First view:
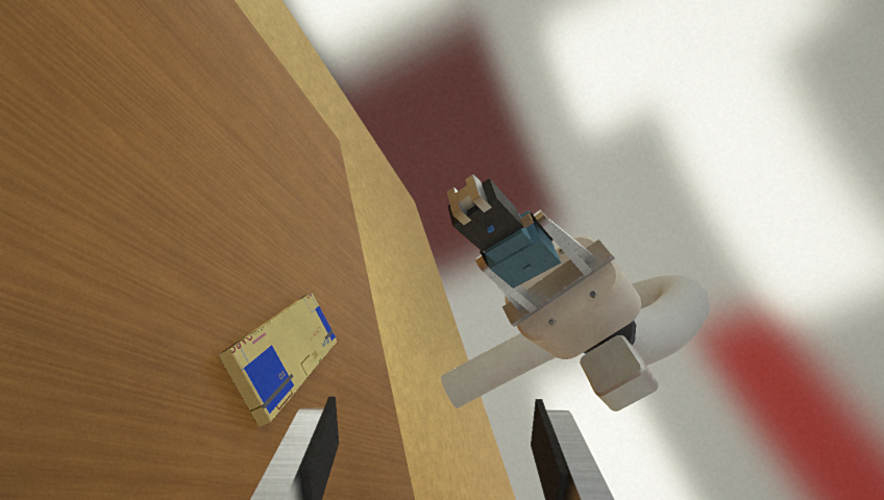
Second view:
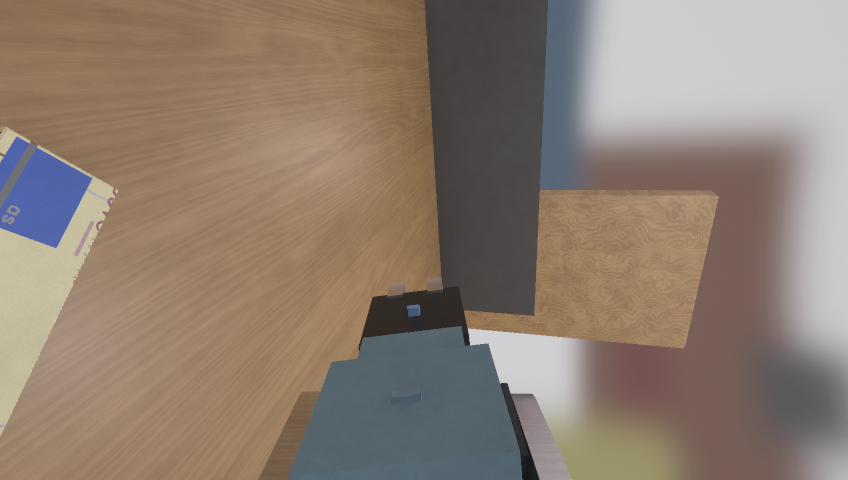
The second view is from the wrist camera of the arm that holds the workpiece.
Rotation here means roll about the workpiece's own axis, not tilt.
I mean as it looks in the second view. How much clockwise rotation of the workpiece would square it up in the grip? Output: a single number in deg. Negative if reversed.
9
